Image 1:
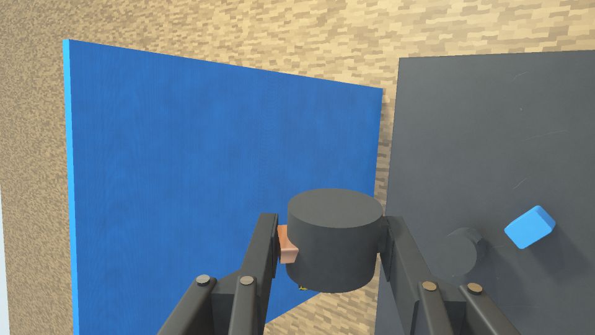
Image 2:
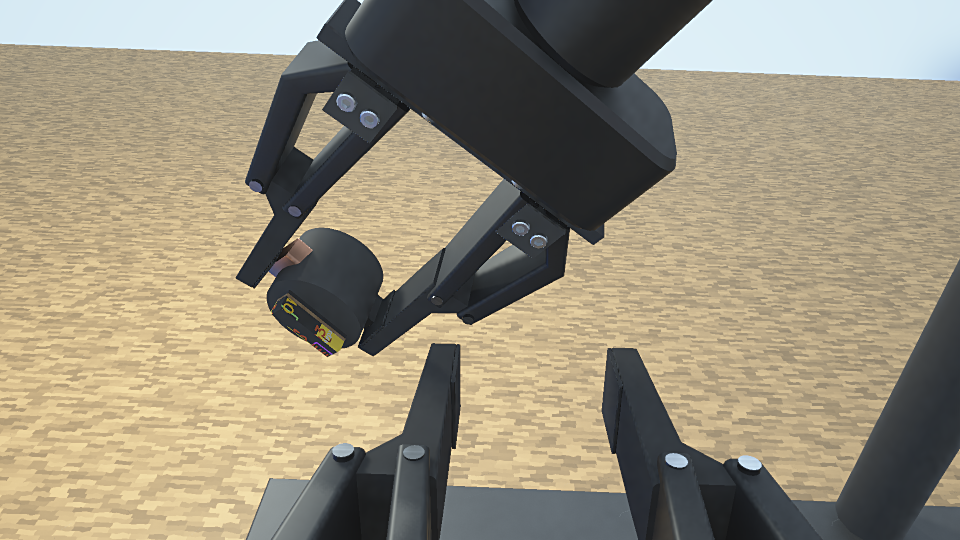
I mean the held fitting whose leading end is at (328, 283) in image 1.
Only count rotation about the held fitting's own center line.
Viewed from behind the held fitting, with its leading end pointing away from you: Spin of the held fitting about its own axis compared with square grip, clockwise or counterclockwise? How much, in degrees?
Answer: 11° counterclockwise
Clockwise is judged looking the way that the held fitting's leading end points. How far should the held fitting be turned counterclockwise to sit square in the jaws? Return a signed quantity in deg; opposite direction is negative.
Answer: -11
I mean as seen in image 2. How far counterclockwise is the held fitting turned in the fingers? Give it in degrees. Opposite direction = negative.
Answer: -11
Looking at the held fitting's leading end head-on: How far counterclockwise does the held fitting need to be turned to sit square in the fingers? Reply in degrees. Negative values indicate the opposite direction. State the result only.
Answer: 11
